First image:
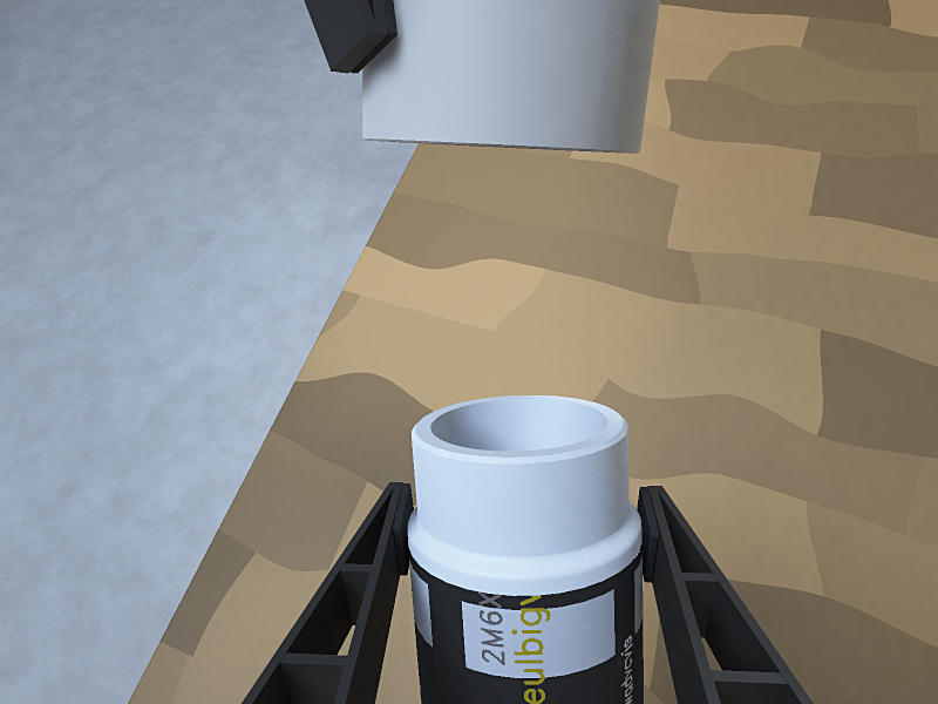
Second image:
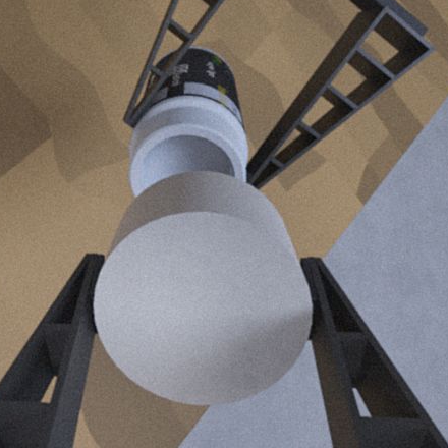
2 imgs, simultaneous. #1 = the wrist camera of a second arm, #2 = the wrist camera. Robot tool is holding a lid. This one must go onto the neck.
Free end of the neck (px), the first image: x=517, y=421
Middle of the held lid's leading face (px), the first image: x=500, y=147
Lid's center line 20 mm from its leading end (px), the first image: x=507, y=32
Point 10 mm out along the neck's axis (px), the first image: x=515, y=377
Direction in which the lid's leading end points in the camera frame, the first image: [-0.05, 0.95, 0.32]
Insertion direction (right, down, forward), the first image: [0.06, 0.98, 0.18]
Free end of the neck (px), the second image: x=186, y=178
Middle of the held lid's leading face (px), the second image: x=200, y=254
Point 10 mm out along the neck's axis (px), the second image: x=186, y=191
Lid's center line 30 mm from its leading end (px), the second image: x=200, y=309
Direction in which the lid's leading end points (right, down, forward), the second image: [0.09, -0.24, 0.97]
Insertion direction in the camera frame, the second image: [0.08, -0.42, 0.90]
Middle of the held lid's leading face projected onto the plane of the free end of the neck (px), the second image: x=200, y=166
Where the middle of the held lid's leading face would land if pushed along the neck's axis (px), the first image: x=514, y=432
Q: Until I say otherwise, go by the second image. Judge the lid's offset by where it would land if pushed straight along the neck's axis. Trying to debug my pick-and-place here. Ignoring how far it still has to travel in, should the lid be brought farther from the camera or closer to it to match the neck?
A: Farther
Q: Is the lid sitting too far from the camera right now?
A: No
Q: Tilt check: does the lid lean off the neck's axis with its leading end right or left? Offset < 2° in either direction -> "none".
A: none
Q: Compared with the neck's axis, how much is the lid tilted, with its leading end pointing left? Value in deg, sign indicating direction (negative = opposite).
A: 0
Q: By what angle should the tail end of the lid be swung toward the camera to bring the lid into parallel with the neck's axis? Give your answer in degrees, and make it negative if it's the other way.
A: -11
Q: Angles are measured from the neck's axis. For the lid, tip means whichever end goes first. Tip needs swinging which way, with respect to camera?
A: Toward the camera.
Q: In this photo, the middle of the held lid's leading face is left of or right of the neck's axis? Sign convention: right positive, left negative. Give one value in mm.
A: 5.6
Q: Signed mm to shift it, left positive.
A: 5.6 mm
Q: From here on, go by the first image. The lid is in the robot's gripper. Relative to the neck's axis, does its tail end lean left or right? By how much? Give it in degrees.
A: Right, 7°
